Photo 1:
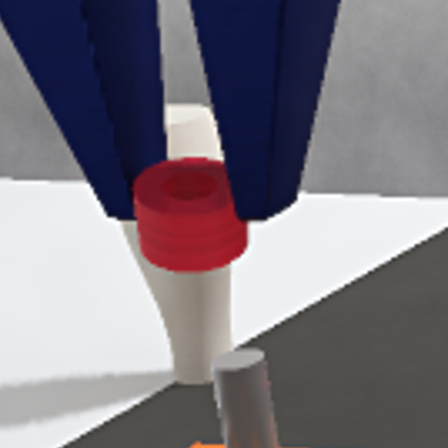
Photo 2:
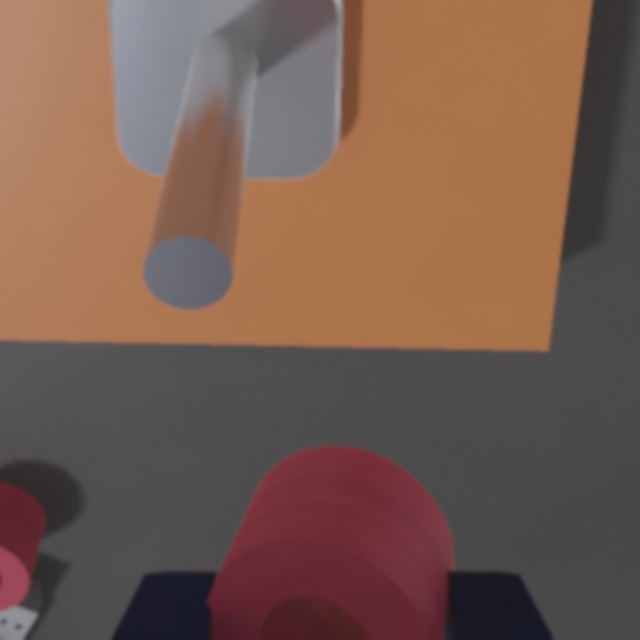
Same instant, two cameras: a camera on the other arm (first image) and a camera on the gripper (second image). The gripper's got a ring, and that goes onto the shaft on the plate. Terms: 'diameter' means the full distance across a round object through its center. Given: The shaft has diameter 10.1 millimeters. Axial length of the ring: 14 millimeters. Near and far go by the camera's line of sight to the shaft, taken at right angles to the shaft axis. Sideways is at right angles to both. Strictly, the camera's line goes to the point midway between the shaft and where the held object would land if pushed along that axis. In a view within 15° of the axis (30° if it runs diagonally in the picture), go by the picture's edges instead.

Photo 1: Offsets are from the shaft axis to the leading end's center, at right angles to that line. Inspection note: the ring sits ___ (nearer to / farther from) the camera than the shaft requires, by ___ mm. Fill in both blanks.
Farther from, 26.5 mm
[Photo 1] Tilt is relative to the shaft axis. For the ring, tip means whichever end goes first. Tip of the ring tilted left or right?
Left
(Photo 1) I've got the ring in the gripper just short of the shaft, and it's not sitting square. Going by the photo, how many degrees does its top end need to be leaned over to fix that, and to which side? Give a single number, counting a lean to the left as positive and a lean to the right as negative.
4°
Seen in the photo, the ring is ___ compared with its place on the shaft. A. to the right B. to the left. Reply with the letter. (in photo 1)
B
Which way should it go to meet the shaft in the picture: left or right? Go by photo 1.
Right
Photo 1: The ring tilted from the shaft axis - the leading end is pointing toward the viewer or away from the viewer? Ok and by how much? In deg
19 degrees away
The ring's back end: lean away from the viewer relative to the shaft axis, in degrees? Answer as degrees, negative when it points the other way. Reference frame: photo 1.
-19
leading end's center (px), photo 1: (195, 242)
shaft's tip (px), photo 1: (237, 359)
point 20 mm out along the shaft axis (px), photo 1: (220, 263)
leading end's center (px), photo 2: (349, 541)
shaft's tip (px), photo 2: (187, 273)
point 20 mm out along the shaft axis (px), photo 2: (162, 417)
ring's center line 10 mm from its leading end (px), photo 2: (327, 614)
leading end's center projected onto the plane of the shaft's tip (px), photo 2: (346, 411)
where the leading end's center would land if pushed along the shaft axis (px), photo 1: (208, 317)
